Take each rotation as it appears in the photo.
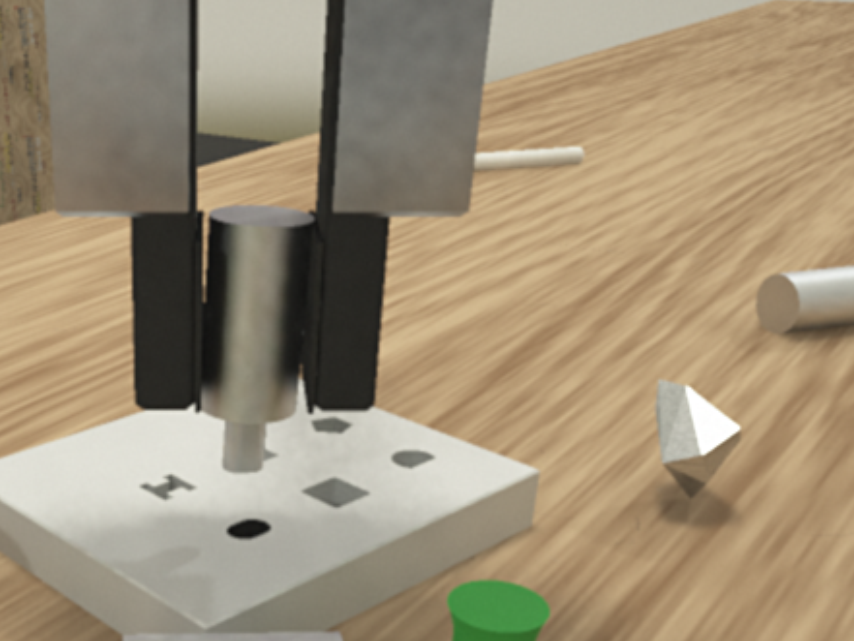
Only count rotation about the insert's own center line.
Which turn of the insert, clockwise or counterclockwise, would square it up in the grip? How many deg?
17° clockwise

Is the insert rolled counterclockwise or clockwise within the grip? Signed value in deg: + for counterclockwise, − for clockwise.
17
